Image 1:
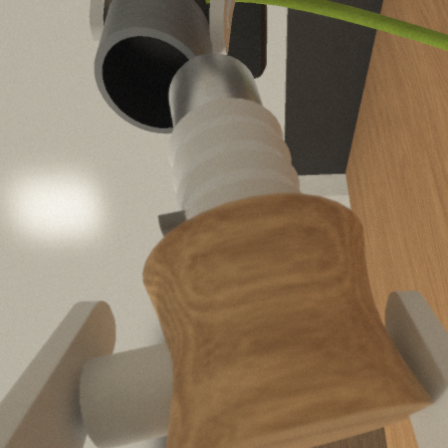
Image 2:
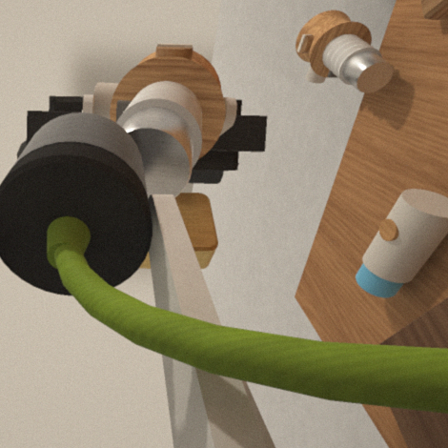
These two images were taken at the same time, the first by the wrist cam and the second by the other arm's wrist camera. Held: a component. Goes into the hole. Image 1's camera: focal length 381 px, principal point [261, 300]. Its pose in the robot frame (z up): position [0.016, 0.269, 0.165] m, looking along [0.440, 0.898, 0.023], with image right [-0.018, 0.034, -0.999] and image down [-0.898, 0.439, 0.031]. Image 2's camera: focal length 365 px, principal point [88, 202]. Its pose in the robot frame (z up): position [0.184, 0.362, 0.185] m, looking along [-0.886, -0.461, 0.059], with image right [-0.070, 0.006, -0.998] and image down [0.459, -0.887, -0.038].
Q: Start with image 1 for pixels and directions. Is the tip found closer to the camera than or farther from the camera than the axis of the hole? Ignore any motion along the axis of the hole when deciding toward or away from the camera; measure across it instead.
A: closer

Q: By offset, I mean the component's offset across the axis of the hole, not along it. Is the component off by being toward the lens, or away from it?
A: Toward the lens, 5 mm.

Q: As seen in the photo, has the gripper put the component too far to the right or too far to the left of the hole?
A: It has put it too far to the right.

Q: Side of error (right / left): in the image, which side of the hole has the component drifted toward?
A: Right

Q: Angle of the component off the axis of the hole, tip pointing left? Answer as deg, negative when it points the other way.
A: +11
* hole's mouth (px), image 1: [153, 87]
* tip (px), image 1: [213, 95]
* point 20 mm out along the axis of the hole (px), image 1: [144, 145]
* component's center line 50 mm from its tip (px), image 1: [257, 272]
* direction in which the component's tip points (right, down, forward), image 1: [-0.22, -0.88, 0.43]
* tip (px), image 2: [146, 168]
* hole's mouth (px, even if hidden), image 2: [82, 172]
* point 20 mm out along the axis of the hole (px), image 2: [89, 144]
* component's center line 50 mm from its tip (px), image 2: [165, 116]
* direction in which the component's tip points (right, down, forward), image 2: [-0.27, 0.45, -0.85]
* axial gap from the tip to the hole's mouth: 5 mm
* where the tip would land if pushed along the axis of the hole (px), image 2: [148, 176]
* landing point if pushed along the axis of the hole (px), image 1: [213, 82]
